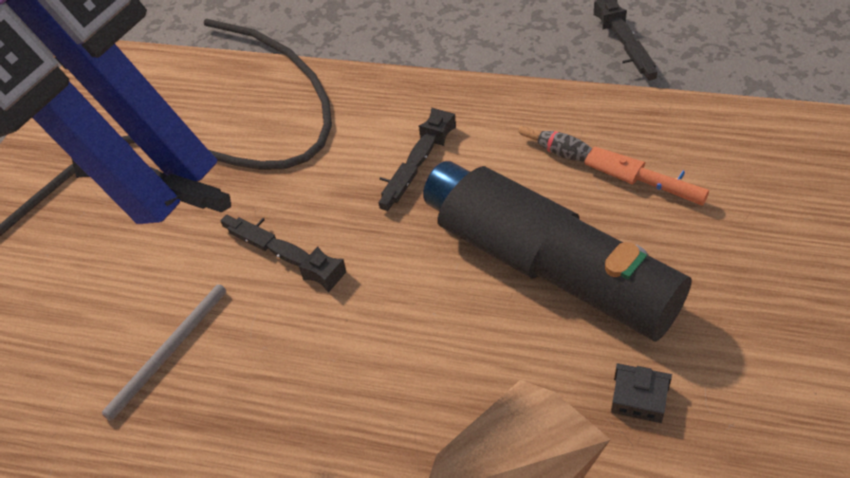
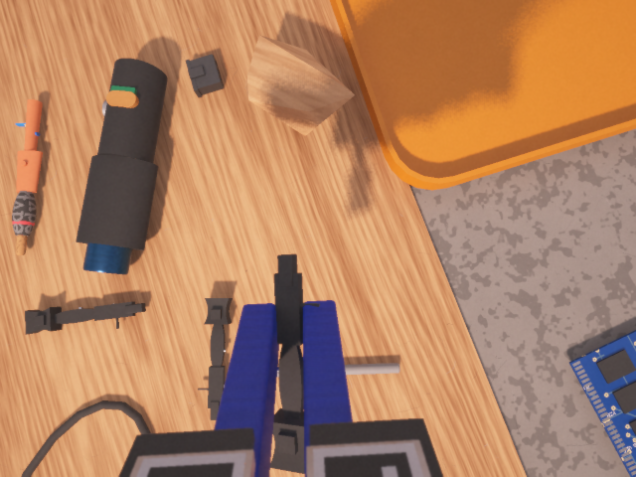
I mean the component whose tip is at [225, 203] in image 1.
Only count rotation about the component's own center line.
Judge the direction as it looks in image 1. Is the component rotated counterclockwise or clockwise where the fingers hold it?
clockwise
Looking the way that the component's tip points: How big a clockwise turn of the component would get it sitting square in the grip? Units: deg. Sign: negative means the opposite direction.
21
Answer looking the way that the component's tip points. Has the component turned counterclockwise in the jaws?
yes
